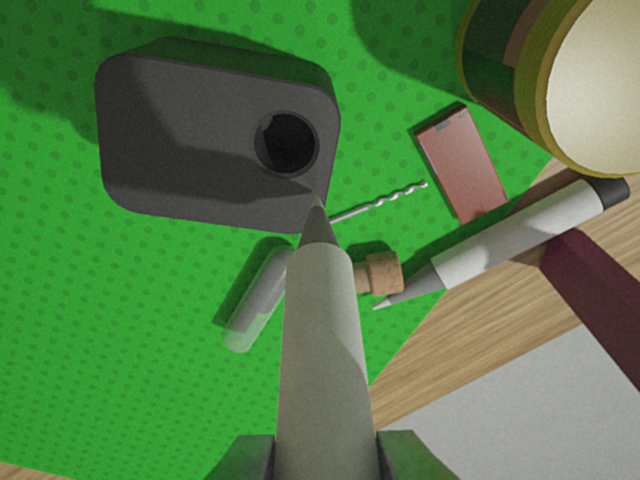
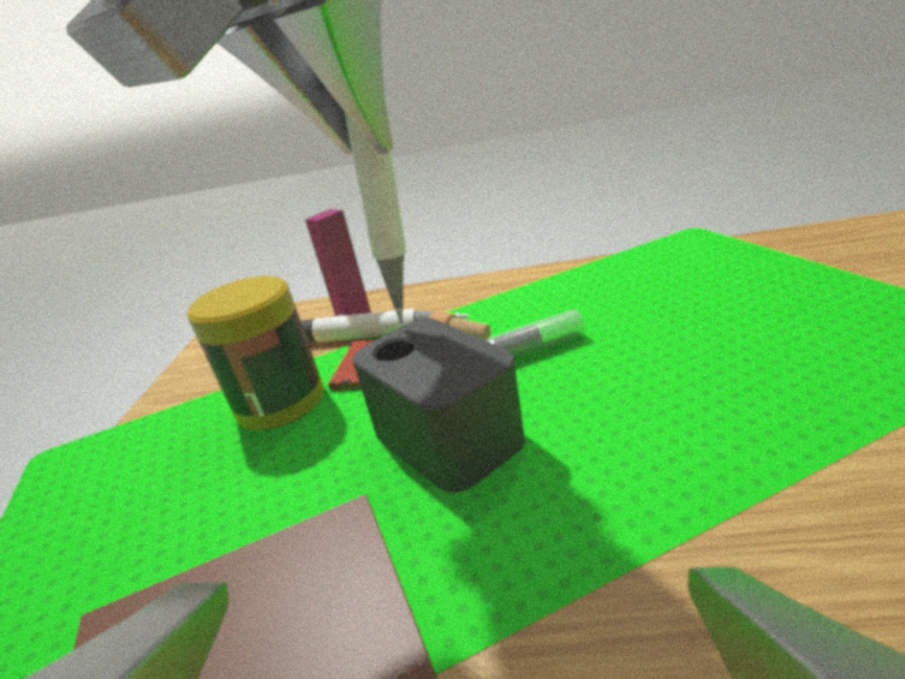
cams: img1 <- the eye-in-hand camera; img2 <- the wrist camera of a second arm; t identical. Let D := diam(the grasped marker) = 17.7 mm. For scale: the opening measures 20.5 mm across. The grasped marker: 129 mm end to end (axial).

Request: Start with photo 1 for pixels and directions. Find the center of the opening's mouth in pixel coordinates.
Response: [284, 146]
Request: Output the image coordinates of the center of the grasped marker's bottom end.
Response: [316, 197]
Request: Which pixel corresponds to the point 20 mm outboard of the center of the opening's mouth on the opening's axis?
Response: [281, 167]
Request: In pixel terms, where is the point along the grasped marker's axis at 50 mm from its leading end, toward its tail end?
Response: [320, 297]
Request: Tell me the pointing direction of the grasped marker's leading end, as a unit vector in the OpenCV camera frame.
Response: [-0.02, -0.57, 0.82]
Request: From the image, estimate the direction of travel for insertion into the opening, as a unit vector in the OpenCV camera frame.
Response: [-0.02, -0.50, 0.86]
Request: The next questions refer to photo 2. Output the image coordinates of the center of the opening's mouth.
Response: [394, 349]
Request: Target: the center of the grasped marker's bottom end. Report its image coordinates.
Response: [401, 323]
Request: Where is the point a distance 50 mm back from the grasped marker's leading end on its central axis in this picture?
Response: [385, 232]
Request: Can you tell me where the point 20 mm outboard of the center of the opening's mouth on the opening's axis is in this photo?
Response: [385, 314]
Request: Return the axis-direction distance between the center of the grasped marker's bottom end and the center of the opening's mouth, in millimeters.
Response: 4.0 mm
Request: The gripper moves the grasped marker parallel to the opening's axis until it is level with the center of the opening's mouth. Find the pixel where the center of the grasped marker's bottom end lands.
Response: [403, 329]
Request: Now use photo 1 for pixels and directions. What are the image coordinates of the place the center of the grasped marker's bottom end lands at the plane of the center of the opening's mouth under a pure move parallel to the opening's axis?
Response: [316, 193]
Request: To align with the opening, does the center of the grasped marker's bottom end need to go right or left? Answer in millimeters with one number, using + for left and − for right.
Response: 11.5
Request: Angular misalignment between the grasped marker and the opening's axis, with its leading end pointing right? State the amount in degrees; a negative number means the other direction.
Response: -0.3
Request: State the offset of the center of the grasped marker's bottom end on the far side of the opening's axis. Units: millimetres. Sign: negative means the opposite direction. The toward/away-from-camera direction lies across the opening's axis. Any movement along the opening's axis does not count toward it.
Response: 16.3
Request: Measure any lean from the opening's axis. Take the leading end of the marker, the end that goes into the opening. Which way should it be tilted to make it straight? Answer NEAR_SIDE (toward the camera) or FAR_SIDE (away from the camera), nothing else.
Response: FAR_SIDE
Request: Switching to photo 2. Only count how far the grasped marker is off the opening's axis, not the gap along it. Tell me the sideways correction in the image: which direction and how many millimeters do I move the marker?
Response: Left, 7.0 mm
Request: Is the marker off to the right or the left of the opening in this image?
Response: The right
